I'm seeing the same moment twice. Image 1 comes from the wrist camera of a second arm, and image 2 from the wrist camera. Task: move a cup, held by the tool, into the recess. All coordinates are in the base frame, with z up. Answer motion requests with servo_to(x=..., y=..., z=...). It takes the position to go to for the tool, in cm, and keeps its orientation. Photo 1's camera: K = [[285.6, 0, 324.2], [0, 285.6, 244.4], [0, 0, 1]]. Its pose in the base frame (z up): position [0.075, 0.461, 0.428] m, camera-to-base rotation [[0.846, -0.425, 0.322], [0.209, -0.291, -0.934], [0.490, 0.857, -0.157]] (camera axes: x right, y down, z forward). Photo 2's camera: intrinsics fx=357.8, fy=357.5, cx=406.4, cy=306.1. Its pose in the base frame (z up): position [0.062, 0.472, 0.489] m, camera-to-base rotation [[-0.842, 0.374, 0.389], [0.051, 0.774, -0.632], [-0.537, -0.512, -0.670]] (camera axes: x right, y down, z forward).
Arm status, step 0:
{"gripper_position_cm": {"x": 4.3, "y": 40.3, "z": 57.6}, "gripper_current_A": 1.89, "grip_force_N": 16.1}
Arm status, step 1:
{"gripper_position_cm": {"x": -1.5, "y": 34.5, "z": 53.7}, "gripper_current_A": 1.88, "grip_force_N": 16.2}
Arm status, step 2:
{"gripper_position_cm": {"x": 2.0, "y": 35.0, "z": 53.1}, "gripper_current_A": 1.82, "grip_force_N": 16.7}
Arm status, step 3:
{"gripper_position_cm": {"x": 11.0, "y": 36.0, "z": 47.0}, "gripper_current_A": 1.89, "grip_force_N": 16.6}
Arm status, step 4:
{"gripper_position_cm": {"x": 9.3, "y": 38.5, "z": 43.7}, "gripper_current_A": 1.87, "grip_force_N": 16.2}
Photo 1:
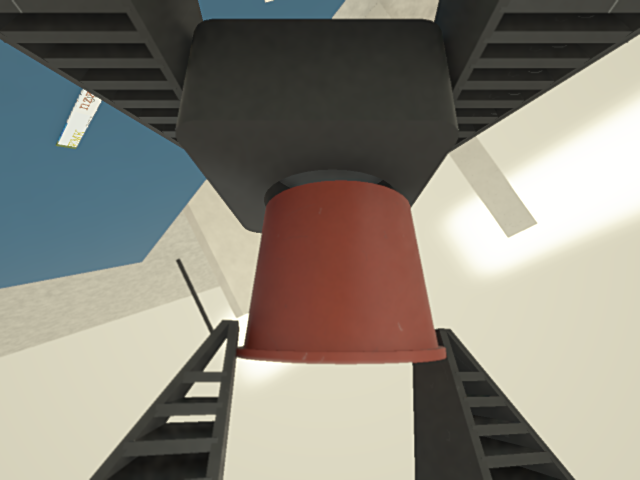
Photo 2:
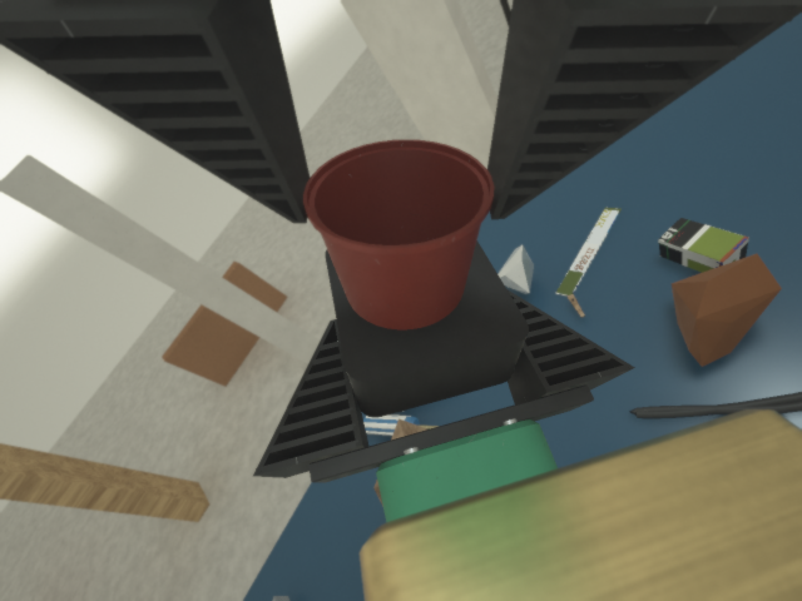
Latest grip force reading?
16.2 N
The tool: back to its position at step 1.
servo_to(x=-1.5, y=34.5, z=53.7)
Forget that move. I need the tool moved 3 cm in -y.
servo_to(x=9.3, y=35.5, z=43.7)
